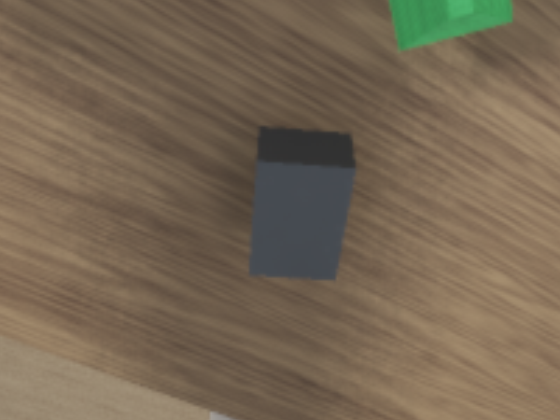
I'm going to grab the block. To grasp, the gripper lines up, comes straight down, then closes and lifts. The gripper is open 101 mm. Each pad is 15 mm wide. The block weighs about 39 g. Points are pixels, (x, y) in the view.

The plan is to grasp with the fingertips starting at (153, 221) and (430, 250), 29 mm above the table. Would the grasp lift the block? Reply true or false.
false
